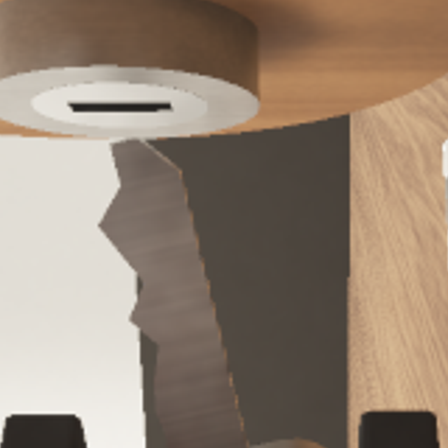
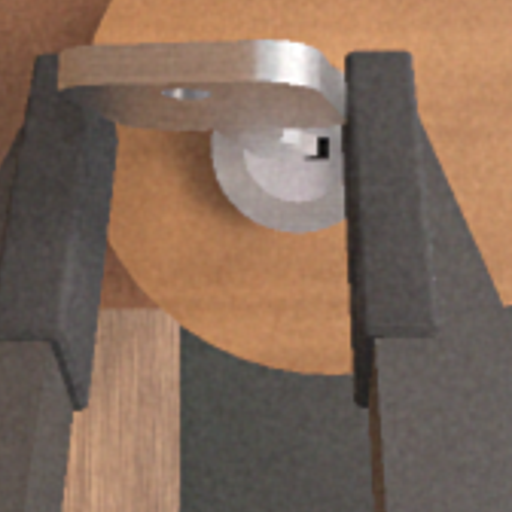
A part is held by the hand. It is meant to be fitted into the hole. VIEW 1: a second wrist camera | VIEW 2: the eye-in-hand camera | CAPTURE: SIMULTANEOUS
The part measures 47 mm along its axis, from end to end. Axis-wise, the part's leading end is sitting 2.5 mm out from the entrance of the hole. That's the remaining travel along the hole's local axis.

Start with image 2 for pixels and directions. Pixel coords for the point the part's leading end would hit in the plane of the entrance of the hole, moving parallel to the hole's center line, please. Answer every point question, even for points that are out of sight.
(295, 149)

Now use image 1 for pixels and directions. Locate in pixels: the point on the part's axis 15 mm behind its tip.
(175, 336)

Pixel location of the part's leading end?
(124, 140)

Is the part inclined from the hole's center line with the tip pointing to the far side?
No

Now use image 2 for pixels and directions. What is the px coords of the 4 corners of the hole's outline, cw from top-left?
(266, 137), (329, 136), (329, 159), (266, 160)

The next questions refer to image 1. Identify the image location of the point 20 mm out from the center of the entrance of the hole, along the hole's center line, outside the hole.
(125, 379)

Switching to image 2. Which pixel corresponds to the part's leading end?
(296, 152)

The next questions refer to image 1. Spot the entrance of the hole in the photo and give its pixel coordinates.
(120, 106)

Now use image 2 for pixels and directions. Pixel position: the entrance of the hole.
(298, 148)

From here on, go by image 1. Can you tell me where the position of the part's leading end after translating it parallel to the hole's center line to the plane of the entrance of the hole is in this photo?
(124, 105)

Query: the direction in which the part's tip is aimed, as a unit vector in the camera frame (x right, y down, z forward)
[-0.21, -0.91, -0.35]

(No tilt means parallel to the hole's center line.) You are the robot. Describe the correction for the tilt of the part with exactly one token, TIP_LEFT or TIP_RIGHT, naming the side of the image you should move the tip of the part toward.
TIP_RIGHT

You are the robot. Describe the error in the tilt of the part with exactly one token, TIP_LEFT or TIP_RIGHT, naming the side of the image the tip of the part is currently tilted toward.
TIP_LEFT

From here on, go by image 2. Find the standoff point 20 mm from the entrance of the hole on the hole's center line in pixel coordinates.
(299, 178)

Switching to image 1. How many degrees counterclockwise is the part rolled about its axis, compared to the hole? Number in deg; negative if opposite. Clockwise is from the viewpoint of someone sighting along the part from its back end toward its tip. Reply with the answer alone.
0

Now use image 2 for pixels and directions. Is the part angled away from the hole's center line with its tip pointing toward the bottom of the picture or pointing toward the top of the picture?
Down

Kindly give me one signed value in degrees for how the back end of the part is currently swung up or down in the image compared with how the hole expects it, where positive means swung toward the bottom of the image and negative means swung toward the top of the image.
-17°

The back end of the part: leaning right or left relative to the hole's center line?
Left

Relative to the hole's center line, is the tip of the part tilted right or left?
Right
